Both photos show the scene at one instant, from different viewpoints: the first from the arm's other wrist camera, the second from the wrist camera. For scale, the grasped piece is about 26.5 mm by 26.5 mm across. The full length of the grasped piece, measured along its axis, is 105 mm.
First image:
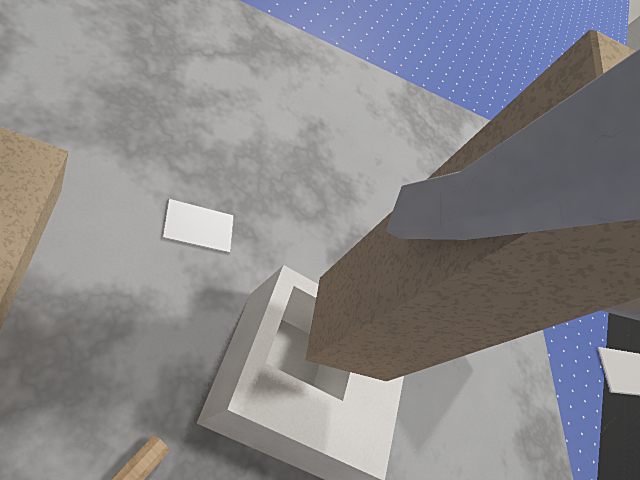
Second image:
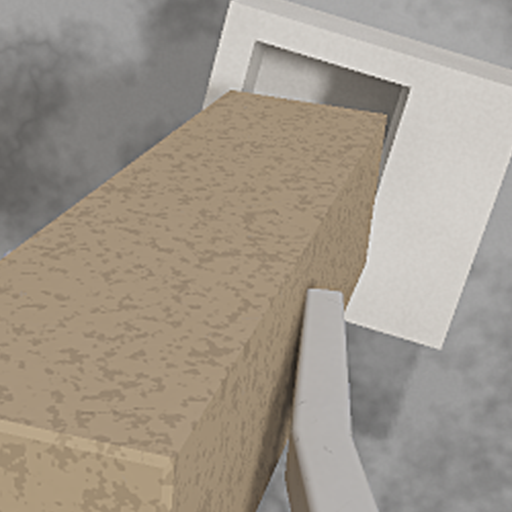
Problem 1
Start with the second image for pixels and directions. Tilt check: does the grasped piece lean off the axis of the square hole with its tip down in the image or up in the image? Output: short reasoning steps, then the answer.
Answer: Tip at (300, 177)
50 mm back along its center line: (212, 291)
If it were straight, that would be at (266, 272)
The difference has a component of 21.2 px down in the image
At about 7.57 px/mm, that's 21.2 / 7.57 = 2.8 mm
Its rear end leans asin(2.8 / 50) = 3° that way, so its tip points up in the image
Final answer: up
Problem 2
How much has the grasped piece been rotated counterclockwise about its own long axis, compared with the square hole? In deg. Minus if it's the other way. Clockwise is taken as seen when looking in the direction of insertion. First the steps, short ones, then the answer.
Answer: Across its tip, its midline runs from (228, 164) to (373, 189)
Matched to the square hole, that would run from (230, 153) to (370, 201)
So it's rolled about 10° counterclockwise
Final answer: 10
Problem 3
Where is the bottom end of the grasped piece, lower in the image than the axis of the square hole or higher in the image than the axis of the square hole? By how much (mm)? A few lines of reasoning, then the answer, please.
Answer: Tip at (300, 177), square hole at (310, 140)
Gap along the axis ≈ 22.0 mm
Pushed straight in, it lands at (309, 149)
Its miss has a component of 9.5 px down in the image
Scale that way ≈ 5.17 px/mm
Offset = 9.5 / 5.17 = 1.8 mm
Final answer: lower, 1.8 mm
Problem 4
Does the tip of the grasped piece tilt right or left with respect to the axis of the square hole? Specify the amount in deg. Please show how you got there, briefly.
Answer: Tip at (300, 177)
50 mm back along its center line: (212, 291)
If it were straight, that would be at (266, 272)
The difference has a component of 54.4 px left
At about 7.96 px/mm, that's 54.4 / 7.96 = 6.8 mm
Its rear end leans asin(6.8 / 50) = 8° that way, so its tip points right
Final answer: right, 8°
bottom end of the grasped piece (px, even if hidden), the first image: (351, 329)
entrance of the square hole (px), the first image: (317, 341)
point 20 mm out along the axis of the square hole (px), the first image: (348, 325)
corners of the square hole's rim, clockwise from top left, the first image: (293, 285), (362, 323), (343, 401), (265, 363)
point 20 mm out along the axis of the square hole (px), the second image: (301, 164)
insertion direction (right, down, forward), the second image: [0.08, -0.30, 0.95]
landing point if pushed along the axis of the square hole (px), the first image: (317, 347)
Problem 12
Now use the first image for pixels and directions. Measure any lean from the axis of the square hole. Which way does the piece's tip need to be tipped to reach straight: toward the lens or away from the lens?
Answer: Toward the lens, by 8°.
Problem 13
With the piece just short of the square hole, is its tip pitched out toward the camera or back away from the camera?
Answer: Back away from the camera
